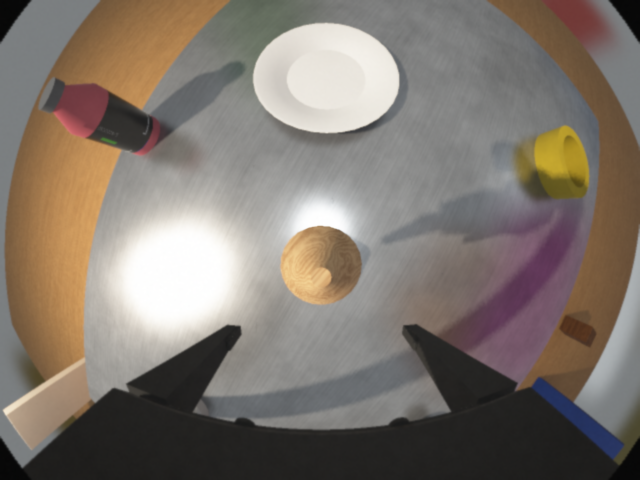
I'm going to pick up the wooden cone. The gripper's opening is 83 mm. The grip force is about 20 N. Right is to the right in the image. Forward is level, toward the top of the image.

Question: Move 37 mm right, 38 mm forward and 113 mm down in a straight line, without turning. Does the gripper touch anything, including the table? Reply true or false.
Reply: true
